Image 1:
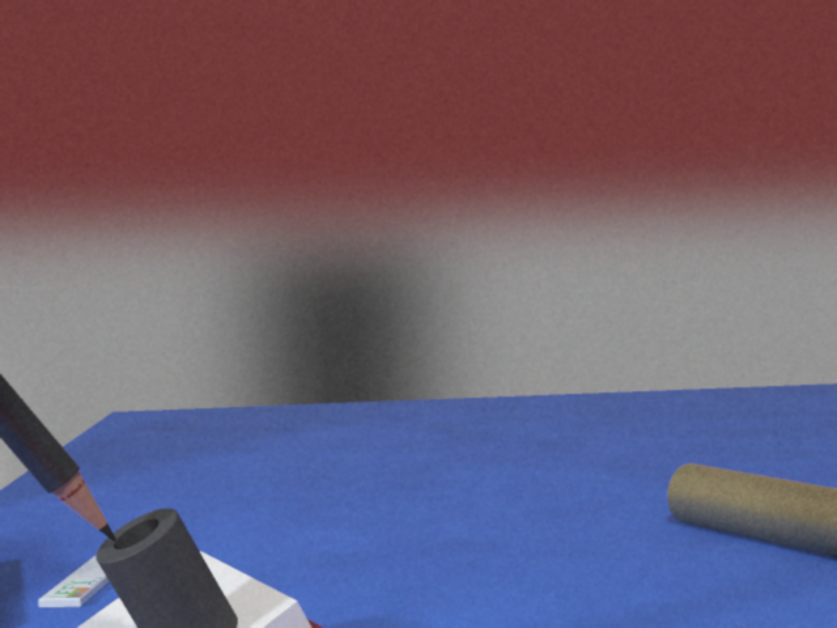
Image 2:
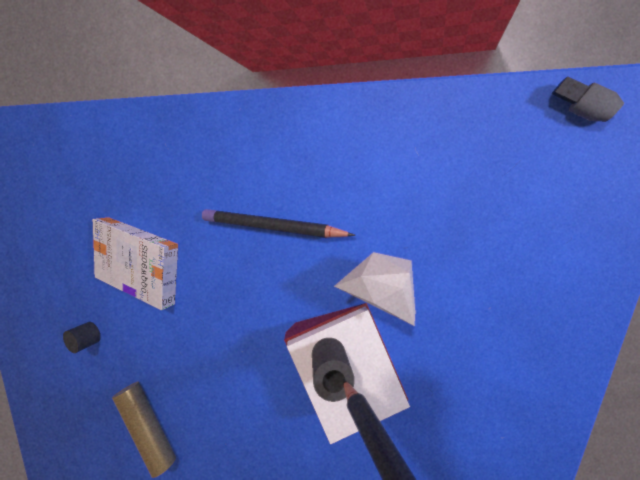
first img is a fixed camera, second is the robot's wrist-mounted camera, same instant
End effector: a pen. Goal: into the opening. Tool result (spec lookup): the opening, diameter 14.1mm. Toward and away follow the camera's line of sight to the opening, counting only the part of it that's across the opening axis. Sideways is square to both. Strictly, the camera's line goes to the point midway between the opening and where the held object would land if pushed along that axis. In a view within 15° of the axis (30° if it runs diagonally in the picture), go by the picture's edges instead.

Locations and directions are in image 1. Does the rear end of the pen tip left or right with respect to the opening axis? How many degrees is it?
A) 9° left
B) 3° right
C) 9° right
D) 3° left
A

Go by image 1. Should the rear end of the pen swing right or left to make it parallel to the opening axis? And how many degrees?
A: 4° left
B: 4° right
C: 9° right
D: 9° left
C
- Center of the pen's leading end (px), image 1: (115, 540)
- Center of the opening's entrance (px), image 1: (136, 534)
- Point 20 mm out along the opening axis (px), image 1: (101, 475)
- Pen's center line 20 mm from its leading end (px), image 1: (69, 486)
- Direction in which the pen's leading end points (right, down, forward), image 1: [0.56, 0.78, 0.27]
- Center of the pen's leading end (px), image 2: (343, 379)
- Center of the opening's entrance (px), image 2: (334, 381)
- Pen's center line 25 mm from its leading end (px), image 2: (358, 406)
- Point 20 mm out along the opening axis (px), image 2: (337, 401)
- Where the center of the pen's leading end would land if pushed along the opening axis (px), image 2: (343, 378)
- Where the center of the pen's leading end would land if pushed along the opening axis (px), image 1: (118, 545)

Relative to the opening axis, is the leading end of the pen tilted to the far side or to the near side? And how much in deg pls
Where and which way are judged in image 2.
4° to the near side

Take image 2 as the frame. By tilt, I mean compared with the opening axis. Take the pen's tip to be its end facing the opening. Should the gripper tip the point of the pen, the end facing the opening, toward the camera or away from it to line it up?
Away from it

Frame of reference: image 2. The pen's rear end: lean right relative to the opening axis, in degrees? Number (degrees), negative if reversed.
+9

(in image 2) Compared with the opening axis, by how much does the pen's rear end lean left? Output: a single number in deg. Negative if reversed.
-9
